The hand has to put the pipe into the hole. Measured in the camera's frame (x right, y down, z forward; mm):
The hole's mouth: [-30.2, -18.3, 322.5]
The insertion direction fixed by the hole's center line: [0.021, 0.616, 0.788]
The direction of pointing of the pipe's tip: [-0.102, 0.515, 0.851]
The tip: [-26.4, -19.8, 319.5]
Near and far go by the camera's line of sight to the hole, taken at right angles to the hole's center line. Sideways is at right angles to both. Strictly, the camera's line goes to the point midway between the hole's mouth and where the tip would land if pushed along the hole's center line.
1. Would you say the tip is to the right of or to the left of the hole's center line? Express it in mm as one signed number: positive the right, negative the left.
3.7
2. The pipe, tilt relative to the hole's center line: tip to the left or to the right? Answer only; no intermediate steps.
Left
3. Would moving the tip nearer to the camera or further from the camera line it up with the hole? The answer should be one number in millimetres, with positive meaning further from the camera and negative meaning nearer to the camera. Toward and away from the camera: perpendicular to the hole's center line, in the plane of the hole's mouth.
1.3
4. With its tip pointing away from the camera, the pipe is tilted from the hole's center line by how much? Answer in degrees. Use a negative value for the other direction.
8
